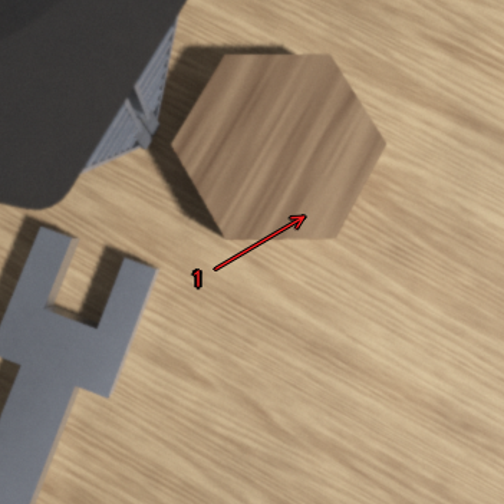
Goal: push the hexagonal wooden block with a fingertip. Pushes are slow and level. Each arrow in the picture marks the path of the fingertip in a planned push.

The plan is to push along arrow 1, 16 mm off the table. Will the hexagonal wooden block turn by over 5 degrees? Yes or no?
Yes

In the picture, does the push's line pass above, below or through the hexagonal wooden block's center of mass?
Below it

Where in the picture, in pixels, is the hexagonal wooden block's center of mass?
(276, 149)

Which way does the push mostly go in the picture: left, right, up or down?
right

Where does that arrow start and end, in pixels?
From (215, 269) to (303, 217)
